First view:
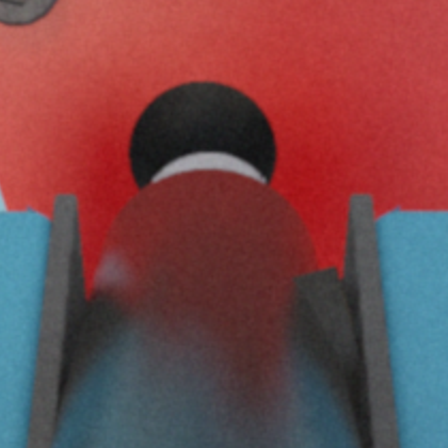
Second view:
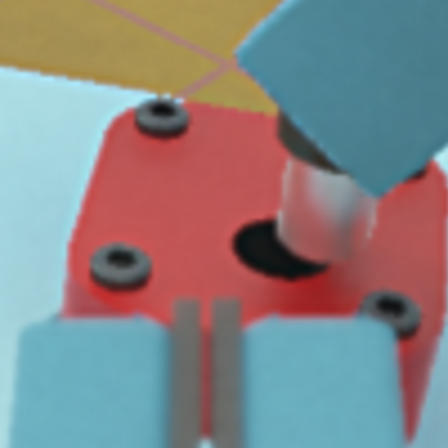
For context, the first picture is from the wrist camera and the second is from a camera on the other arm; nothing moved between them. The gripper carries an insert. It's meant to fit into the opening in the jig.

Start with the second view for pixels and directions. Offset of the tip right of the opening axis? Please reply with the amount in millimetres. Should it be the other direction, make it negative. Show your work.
Tip at (322, 234), opening at (281, 249)
Gap along the axis ≈ 3.0 mm
Pushed straight in, it lands at (317, 259)
Its miss has a component of 37.5 px right
Scale that way ≈ 10.47 px/mm
Offset = 37.5 / 10.47 = 3.6 mm
Final answer: 3.6

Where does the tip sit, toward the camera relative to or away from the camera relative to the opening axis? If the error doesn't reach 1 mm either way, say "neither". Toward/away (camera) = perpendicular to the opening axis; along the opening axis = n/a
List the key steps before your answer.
The second view: tip at (322, 234), opening at (281, 249)
The first view: tip at (208, 219), opening at (202, 153)
Let g be the gap along the axis, d the offset away from the second view's camera, and s the offset to the right in the second view
s ≈ 3.6 mm
In the second view it looks 2.0 mm out along the axis: 0.8 g + 0.6 d - 0.01 s = 2.0
In the first view it looks 0.5 mm across the axis (right is positive): 0.96 d + 0.29 s = 0.5
Solving: g = 3.0 mm, d = -0.6 mm
Final answer: neither
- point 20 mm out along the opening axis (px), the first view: (200, 242)
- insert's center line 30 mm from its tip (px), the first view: (206, 409)
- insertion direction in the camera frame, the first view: [0.00, -0.19, 0.98]
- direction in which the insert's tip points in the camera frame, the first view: [0.00, -0.19, 0.98]
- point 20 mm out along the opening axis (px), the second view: (313, 73)
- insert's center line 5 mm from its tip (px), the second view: (331, 192)
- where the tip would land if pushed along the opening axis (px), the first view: (208, 206)
